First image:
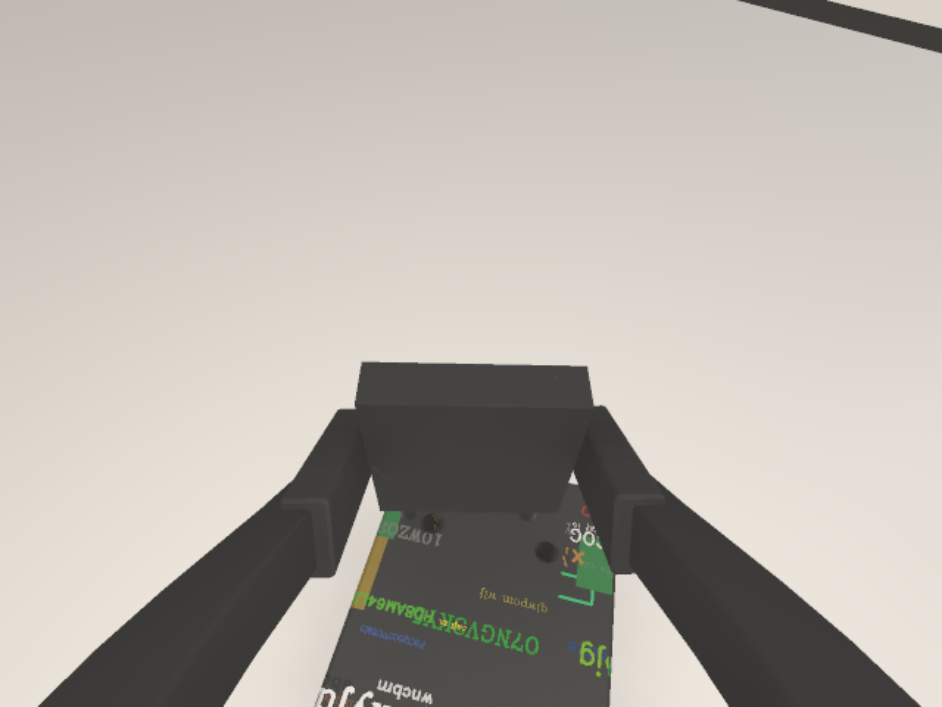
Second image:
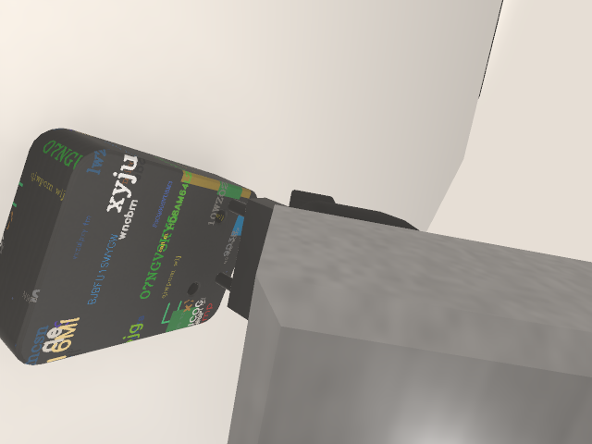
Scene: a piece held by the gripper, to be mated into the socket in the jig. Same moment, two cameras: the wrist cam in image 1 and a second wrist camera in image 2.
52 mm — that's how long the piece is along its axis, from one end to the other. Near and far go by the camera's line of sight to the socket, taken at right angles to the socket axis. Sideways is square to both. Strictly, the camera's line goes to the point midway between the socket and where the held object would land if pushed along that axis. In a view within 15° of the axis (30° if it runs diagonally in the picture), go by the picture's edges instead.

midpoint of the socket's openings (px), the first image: [488, 536]
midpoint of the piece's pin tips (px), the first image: [468, 512]
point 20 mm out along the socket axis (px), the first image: [497, 495]
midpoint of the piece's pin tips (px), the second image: [224, 242]
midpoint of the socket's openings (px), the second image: [207, 253]
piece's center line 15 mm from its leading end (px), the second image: [255, 258]
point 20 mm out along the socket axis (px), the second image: [249, 278]
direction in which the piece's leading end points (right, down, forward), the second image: [-0.80, -0.33, 0.50]
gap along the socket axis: 2.9 mm
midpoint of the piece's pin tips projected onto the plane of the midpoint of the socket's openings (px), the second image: [219, 238]
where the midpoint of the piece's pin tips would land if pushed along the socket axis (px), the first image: [467, 518]
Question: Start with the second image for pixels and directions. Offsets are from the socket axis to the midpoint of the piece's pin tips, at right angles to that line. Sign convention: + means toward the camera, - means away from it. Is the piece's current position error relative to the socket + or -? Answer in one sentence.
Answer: The error is -.
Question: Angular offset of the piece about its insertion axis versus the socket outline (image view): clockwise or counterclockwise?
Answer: counterclockwise
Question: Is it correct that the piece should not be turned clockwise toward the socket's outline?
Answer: No
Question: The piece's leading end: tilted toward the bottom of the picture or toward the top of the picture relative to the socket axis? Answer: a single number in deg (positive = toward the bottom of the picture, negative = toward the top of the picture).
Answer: 1
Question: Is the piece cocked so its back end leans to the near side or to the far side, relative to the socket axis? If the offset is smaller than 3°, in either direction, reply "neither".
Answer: near side
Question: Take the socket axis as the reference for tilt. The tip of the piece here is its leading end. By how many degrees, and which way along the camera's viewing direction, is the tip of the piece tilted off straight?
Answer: 4° away from the camera
